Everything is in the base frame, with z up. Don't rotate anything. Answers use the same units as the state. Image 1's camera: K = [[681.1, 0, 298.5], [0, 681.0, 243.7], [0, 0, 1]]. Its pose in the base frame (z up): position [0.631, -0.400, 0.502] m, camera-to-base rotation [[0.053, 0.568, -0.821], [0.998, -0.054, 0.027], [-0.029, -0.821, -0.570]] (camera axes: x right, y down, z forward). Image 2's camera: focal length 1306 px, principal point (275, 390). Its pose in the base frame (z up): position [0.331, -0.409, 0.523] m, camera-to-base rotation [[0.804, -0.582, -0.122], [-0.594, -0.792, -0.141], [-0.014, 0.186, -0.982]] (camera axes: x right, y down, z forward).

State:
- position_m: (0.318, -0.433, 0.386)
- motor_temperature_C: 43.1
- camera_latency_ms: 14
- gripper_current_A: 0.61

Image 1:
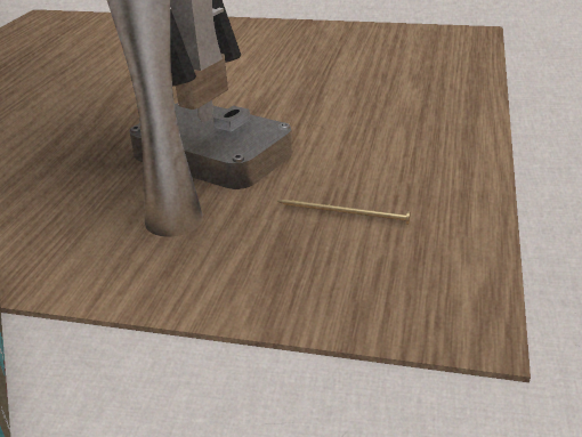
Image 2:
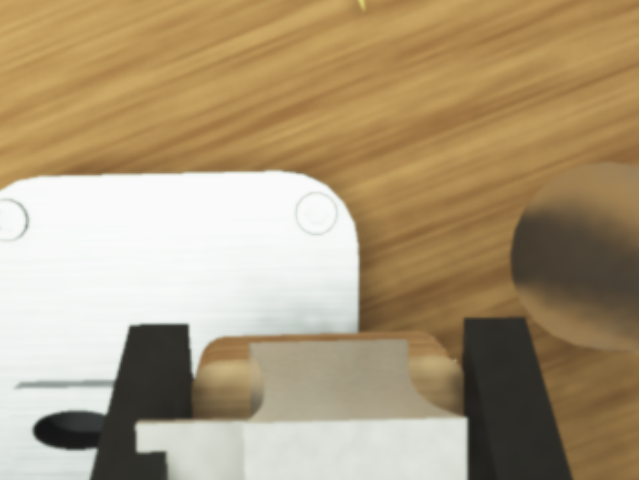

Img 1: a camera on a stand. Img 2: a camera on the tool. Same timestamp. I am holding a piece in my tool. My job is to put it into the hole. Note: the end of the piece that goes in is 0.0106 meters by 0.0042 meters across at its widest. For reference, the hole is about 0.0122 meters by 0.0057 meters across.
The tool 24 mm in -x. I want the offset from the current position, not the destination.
(-0.024, 0.000, 0.000)
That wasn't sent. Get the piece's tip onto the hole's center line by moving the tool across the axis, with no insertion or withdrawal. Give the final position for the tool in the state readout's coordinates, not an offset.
(0.286, -0.423, 0.386)
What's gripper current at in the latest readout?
0.61 A
